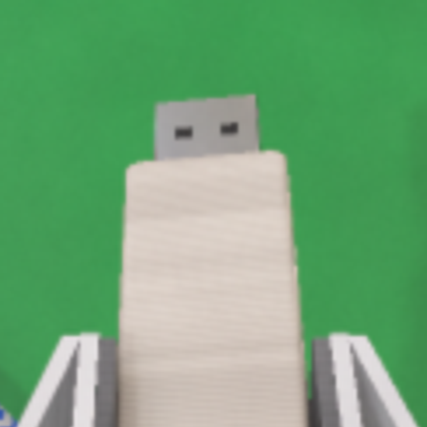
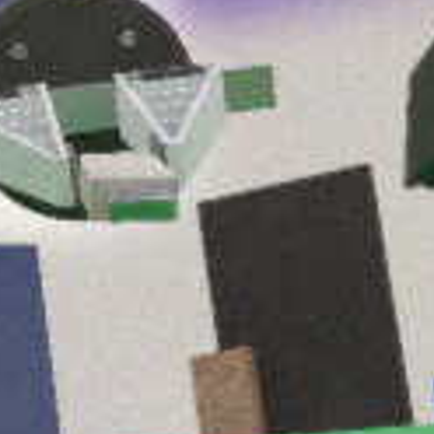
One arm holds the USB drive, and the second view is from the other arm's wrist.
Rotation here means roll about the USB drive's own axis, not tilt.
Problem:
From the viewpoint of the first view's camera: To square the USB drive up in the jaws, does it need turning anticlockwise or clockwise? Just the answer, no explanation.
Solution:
Clockwise
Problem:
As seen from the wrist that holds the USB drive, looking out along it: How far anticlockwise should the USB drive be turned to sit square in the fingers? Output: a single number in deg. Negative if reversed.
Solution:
-7
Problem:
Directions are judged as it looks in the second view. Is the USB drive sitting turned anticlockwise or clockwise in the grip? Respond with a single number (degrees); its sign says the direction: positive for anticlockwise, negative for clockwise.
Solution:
-7
